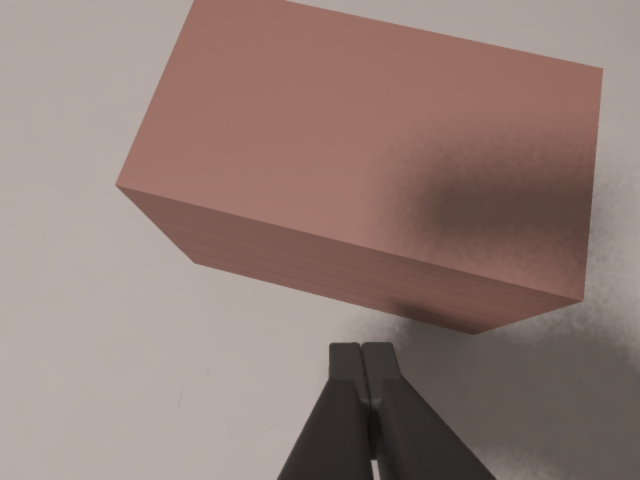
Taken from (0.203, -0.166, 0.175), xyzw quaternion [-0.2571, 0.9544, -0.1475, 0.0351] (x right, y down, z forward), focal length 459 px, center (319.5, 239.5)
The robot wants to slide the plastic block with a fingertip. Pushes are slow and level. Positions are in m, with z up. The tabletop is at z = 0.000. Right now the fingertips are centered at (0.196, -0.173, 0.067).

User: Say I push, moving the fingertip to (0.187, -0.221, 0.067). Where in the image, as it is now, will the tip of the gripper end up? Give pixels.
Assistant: (482, 216)

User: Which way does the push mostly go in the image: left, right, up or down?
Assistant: up

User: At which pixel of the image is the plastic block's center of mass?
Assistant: (357, 185)

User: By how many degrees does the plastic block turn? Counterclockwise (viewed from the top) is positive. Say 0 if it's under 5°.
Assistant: 21

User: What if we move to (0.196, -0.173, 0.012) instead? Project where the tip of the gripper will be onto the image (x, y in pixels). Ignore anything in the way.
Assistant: (344, 374)

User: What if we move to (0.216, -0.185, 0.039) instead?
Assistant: (311, 302)
